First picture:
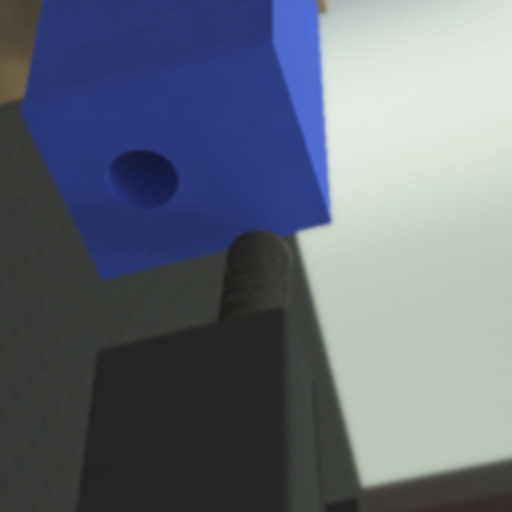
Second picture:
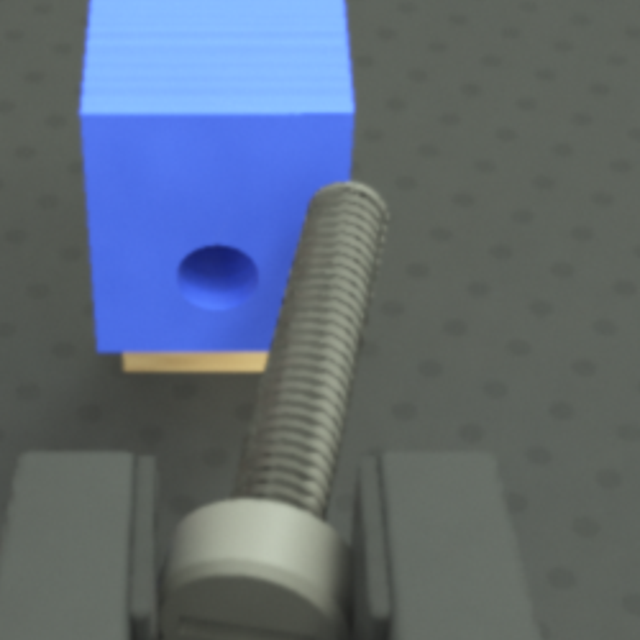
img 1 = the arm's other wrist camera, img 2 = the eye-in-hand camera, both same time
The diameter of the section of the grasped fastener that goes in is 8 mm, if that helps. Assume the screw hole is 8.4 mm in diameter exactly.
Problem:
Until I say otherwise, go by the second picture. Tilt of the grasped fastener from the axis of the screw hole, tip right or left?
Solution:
right
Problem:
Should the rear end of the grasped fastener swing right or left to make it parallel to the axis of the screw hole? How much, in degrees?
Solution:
right, 11 degrees
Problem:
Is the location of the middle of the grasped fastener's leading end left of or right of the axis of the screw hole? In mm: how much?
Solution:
right, 13.0 mm
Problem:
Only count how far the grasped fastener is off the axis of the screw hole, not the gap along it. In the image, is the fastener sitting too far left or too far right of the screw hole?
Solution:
Right
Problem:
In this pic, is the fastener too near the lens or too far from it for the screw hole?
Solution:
Too near
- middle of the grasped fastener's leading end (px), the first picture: (259, 257)
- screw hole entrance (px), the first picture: (142, 180)
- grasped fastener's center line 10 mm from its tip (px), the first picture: (255, 299)
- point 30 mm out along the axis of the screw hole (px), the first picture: (127, 355)
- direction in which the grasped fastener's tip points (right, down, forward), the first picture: [0.07, -0.59, 0.81]
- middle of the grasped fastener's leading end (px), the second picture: (347, 213)
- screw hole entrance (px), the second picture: (217, 277)
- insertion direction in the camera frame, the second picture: [0.00, -0.74, 0.68]
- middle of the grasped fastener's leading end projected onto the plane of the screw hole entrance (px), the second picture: (346, 192)
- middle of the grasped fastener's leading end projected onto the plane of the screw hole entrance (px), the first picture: (259, 240)
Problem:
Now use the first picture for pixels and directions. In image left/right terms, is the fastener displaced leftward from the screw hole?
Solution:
No
